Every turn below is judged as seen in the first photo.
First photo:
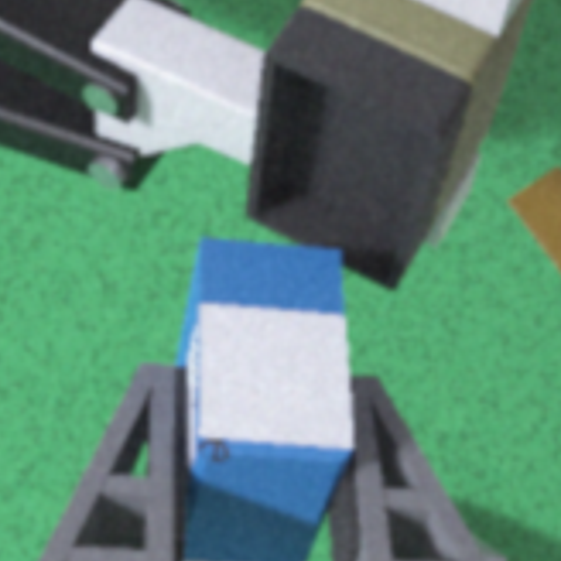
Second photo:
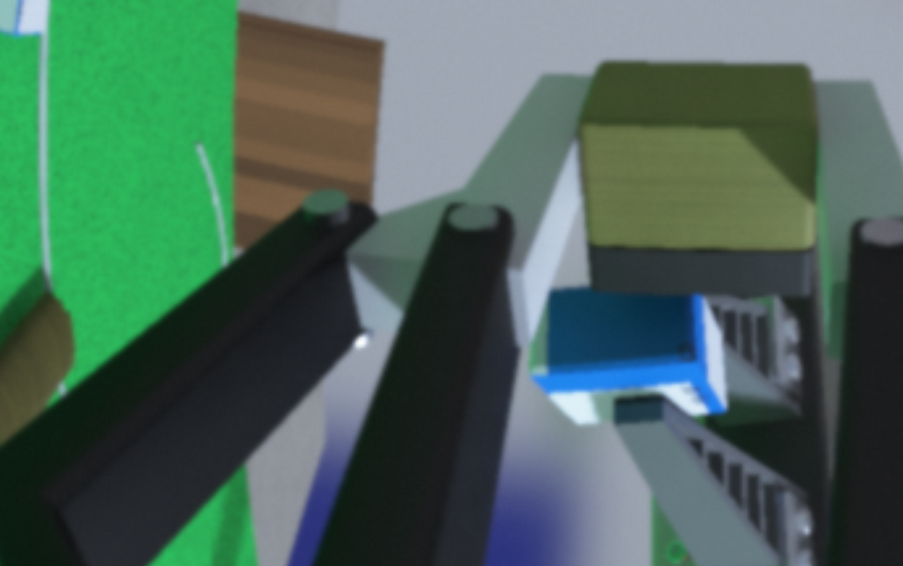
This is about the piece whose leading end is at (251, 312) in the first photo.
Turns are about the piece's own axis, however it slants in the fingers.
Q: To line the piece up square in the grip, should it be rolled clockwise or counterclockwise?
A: counterclockwise
